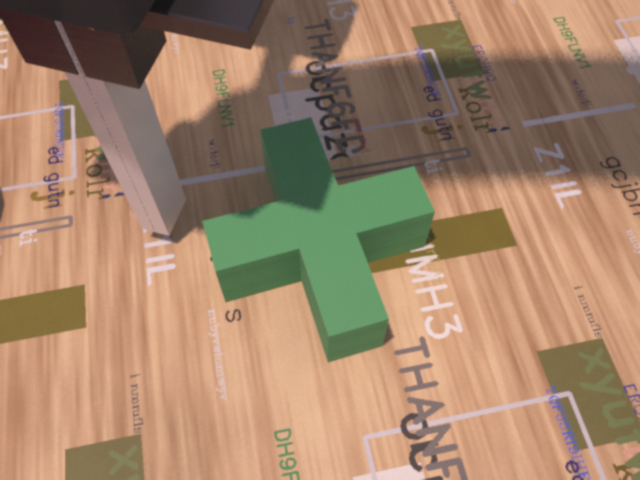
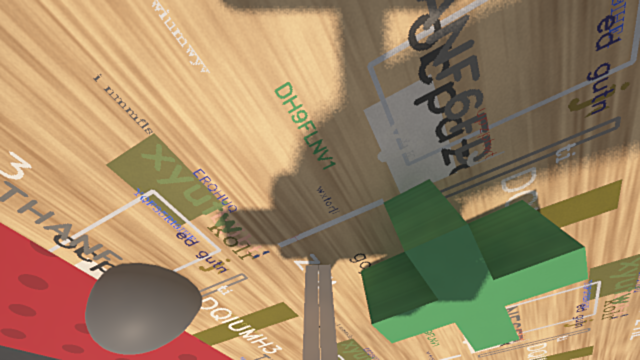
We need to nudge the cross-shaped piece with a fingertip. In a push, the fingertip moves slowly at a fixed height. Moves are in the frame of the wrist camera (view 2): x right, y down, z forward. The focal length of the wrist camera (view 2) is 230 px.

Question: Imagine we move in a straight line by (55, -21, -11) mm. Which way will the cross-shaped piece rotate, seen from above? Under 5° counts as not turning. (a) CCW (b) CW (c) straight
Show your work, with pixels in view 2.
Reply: The push goes from (318, 275) to (444, 237).
In view 2, it goes mostly right.
The center of mass is at (454, 274). Projected to the push's height, it's at (448, 264).
The push's line passes above the center of mass.
Pushing right, above the center of mass, turns it clockwise.
Answer: b
